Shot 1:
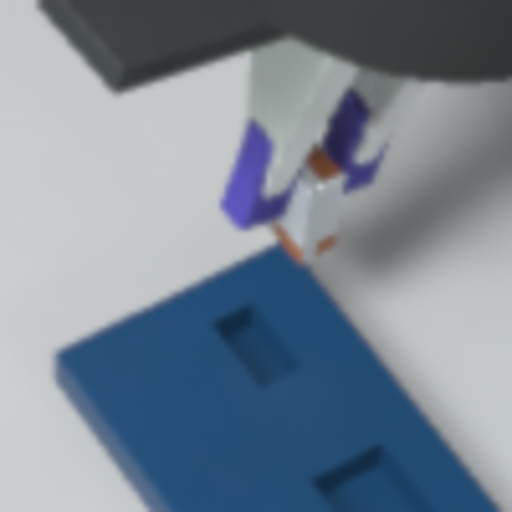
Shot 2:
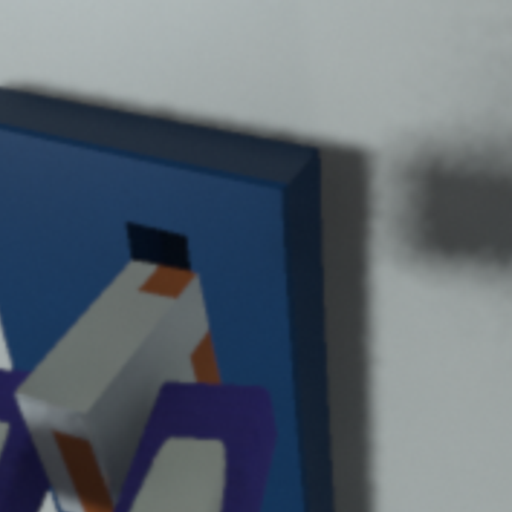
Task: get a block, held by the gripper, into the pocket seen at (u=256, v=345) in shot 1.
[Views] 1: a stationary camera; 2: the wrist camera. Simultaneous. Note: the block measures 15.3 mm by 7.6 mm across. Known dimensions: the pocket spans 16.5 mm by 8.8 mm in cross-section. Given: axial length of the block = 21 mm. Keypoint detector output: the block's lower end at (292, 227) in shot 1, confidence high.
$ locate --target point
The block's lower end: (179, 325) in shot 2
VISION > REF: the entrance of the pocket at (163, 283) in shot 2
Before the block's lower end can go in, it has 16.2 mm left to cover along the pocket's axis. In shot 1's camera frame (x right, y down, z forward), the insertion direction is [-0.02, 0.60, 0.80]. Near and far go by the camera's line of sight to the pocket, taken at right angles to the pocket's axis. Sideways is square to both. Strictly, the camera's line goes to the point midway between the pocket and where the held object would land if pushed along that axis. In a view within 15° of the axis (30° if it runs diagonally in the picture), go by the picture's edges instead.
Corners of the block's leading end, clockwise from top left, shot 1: (249, 207), (283, 189), (334, 247), (300, 266)
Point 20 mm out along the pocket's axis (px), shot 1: (260, 279)
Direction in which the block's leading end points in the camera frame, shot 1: [-0.06, 0.58, 0.81]
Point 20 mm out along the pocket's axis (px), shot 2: (75, 380)
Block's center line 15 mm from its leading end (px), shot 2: (105, 421)
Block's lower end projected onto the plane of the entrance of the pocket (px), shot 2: (247, 244)
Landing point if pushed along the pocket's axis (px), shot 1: (288, 281)

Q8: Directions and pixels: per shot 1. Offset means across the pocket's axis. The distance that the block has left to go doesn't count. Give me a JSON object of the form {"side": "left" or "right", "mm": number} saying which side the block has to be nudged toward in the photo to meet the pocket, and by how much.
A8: {"side": "left", "mm": 4.9}

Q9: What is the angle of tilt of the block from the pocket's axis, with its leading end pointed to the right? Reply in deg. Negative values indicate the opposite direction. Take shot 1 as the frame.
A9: -2

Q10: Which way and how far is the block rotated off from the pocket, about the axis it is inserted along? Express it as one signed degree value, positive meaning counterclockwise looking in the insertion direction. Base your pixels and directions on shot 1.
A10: +3°

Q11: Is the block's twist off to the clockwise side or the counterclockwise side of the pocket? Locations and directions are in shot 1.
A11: counterclockwise

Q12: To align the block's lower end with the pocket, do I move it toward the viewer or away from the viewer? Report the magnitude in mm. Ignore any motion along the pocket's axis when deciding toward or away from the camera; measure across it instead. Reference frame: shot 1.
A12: 14.7 mm toward

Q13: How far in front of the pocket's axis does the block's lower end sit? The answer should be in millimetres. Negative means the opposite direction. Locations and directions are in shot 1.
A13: -14.7

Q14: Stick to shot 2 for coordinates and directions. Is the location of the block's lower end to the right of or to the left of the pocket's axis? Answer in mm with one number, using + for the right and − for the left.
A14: 4.5
